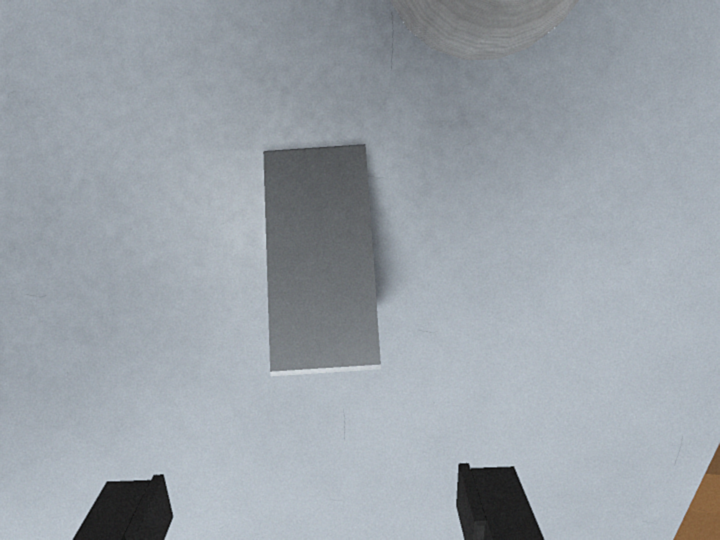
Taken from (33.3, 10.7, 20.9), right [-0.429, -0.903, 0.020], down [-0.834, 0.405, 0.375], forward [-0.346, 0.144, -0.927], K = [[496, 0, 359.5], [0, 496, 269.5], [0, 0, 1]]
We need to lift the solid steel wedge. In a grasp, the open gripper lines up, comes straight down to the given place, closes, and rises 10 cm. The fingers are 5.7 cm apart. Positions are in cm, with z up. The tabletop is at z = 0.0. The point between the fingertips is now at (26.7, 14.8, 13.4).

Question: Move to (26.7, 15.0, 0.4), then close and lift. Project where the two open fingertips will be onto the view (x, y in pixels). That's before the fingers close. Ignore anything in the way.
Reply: (263, 262) and (391, 257)

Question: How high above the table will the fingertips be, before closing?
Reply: 0.4 cm

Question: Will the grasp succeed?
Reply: Yes
